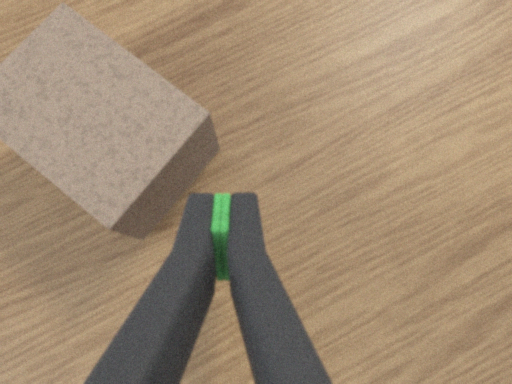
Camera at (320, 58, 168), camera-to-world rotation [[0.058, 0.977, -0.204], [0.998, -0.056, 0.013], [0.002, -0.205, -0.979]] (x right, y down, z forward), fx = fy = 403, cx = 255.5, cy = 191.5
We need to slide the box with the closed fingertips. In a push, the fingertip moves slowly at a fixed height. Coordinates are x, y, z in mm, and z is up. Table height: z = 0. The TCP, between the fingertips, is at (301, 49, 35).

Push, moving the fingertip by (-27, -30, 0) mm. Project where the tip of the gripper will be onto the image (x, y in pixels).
(134, 147)

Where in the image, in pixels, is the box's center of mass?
(105, 129)

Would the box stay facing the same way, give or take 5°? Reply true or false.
true
